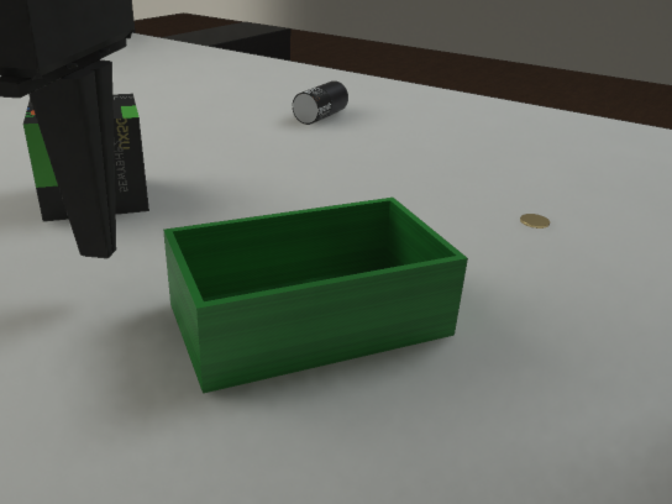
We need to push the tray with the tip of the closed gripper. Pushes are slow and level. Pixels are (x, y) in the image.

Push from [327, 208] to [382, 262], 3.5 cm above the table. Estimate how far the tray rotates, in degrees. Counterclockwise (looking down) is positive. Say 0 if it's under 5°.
-35
